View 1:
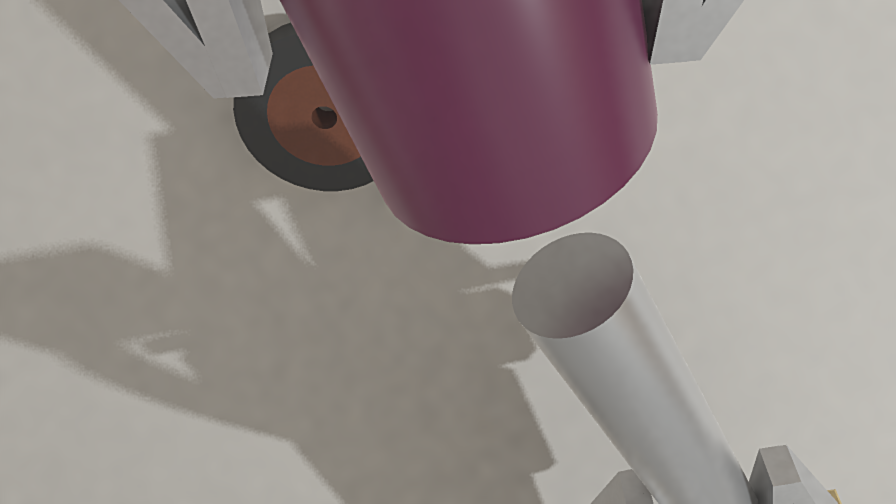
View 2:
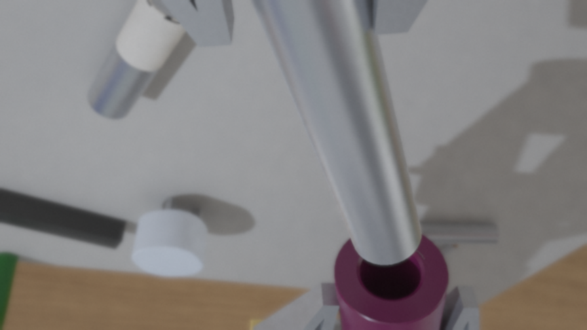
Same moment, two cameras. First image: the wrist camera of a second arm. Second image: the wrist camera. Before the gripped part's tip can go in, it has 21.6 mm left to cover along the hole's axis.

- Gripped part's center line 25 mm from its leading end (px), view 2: (363,164)
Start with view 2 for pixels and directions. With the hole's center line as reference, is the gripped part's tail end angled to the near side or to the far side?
Near side
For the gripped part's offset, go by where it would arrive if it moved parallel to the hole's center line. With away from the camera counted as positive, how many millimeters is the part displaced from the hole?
-3.1 mm
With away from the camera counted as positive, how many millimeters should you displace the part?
3.1 mm
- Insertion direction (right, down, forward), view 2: [0.13, 0.66, 0.74]
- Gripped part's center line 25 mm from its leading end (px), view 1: (632,380)
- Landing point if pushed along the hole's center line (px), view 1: (530,153)
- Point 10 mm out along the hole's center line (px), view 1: (533,205)
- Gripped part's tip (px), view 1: (570,283)
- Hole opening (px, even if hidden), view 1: (512,140)
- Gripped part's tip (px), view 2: (386,234)
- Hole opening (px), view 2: (390,270)
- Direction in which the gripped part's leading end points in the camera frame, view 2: [0.31, 0.64, 0.71]
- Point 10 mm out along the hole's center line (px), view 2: (390,249)
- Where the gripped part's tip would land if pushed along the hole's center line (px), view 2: (385,280)
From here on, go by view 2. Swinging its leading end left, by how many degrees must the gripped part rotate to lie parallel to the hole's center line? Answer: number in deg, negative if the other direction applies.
+10
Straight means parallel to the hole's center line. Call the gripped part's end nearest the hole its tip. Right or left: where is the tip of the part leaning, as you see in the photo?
right
